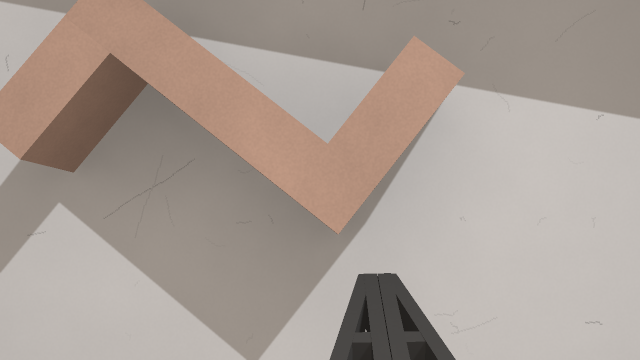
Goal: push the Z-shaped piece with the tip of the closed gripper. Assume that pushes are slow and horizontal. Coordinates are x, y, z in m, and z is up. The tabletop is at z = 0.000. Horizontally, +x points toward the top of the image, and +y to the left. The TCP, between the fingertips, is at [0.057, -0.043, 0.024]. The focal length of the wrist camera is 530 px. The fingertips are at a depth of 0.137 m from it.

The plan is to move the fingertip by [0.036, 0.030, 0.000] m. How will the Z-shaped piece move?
It slides along with almost no turn.

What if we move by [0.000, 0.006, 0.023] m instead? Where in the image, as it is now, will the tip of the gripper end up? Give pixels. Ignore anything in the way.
[354, 298]
